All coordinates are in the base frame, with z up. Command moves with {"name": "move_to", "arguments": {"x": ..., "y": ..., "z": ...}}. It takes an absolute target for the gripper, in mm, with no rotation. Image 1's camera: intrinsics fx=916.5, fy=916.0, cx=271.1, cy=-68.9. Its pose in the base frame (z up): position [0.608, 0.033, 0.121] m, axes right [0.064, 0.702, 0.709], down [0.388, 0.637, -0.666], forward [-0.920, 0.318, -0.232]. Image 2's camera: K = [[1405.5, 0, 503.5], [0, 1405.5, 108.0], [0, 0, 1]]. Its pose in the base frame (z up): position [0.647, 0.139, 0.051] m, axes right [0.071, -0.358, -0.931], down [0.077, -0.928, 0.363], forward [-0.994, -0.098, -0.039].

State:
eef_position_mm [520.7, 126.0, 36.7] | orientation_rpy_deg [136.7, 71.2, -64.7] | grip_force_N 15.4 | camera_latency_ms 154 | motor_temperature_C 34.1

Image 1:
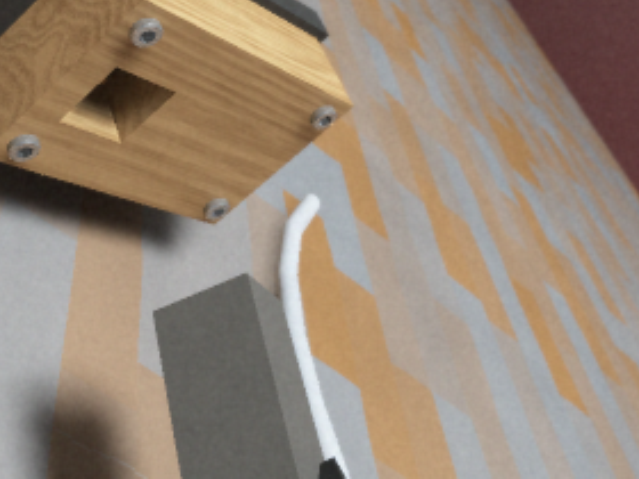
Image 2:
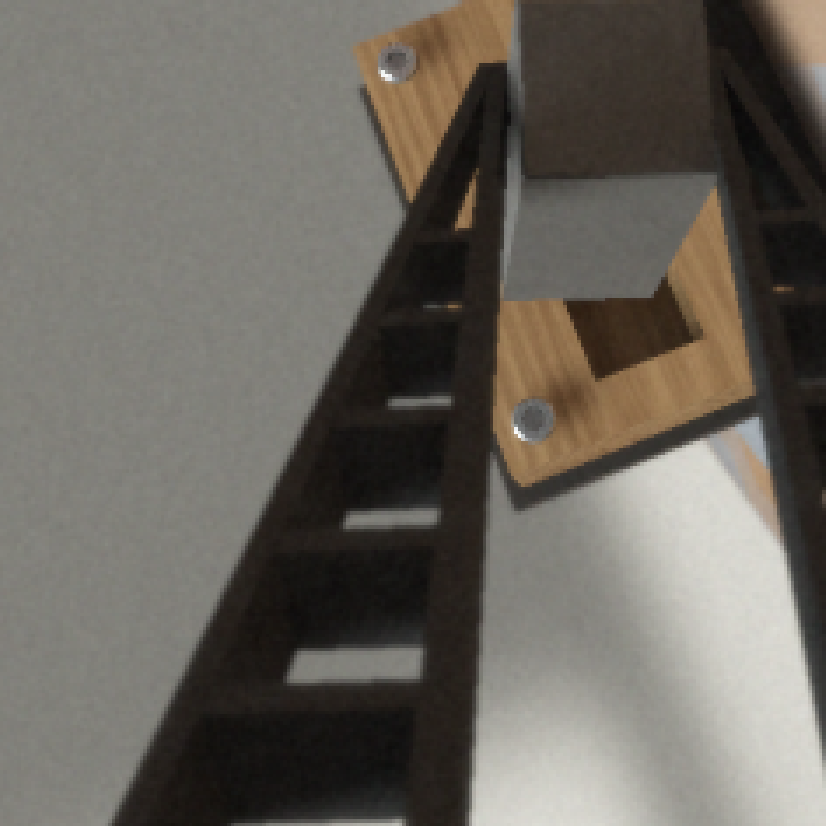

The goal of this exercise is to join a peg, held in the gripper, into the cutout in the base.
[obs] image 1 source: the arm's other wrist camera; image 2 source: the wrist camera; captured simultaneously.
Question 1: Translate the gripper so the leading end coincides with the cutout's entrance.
{"name": "move_to", "arguments": {"x": 480.8, "y": 105.4, "z": 31.3}}
